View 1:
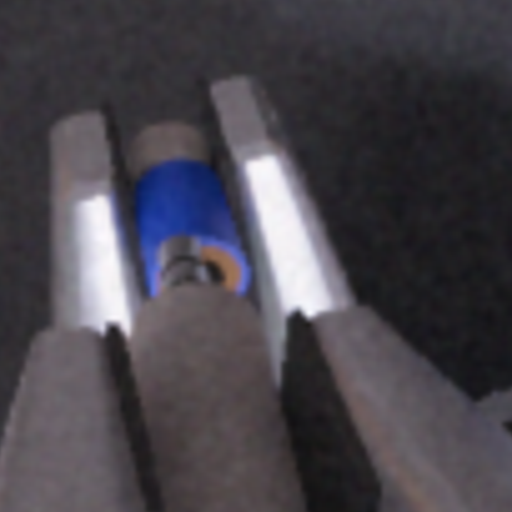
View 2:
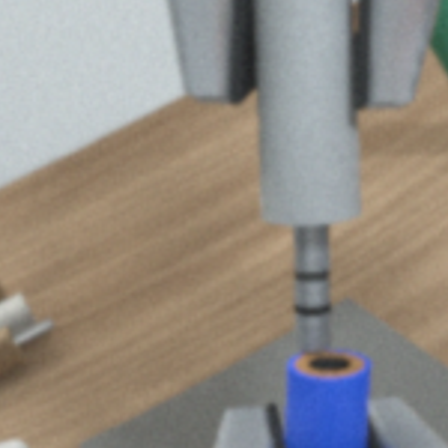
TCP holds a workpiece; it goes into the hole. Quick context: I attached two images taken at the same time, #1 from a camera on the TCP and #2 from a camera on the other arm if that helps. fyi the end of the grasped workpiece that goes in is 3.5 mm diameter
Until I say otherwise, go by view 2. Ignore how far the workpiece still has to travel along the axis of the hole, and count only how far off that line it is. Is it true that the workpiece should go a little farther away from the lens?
No
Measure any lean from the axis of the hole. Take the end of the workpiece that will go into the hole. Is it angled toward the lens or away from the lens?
Toward the lens
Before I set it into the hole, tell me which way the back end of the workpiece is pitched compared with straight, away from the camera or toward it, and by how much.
Away from the camera by 2°
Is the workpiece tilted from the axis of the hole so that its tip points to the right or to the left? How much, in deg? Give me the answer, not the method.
Right, 2°
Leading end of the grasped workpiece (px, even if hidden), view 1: (179, 250)
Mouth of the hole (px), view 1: (199, 279)
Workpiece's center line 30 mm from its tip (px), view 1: (214, 467)
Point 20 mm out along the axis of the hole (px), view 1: (235, 420)
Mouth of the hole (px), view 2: (329, 364)
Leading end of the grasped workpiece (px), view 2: (313, 350)
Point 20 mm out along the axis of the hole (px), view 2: (335, 161)
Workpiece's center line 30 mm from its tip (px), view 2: (305, 50)
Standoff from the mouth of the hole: 0 mm
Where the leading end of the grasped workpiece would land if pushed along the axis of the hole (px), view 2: (313, 352)
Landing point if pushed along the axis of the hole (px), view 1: (179, 249)
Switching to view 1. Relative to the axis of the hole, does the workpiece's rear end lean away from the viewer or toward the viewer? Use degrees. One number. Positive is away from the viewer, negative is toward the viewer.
-2
